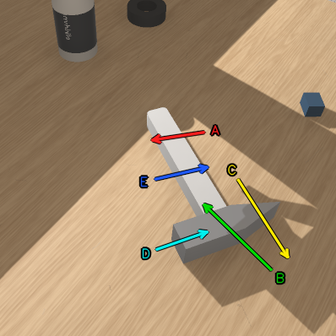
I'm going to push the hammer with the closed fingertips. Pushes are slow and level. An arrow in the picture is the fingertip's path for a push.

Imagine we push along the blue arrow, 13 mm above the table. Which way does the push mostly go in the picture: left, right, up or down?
right

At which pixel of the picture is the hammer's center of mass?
(215, 223)

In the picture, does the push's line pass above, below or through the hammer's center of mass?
Above it

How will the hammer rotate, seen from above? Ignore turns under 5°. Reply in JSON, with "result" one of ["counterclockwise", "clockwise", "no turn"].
{"result": "clockwise"}
